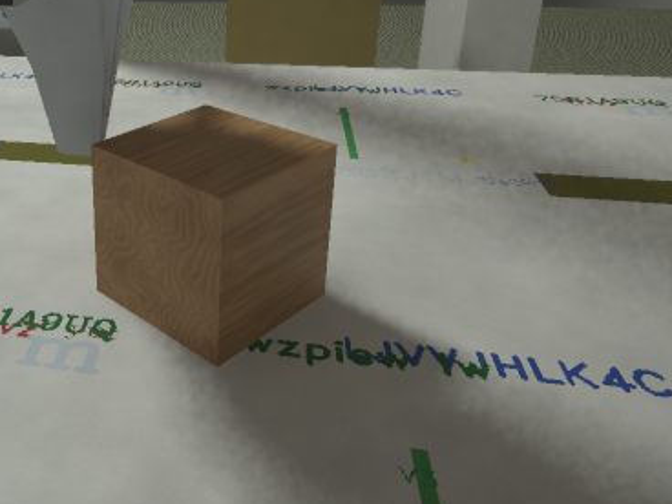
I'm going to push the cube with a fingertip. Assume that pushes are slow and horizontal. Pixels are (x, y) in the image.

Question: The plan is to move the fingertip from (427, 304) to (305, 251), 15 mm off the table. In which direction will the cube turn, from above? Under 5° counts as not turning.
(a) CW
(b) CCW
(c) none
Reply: b
